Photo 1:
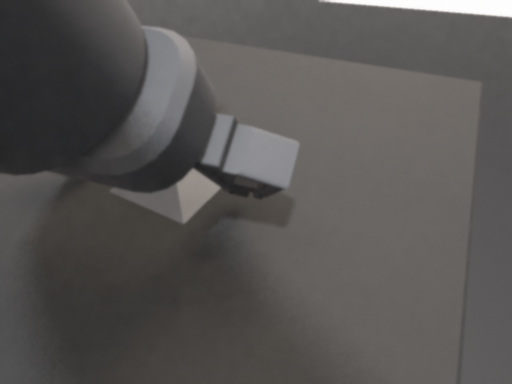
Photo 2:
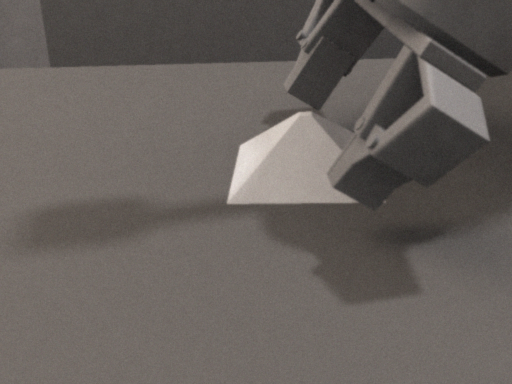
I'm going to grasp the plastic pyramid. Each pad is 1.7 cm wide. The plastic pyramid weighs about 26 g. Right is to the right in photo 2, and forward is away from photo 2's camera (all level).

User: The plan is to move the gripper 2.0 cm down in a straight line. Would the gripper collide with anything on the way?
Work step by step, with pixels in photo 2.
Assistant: Path of the gripper's tip: (322, 137) to (322, 185)
Height above the table: 1.5 cm to -0.5 cm
After 1.0 cm, a finger hits the table at (368, 227).
Answer: Yes
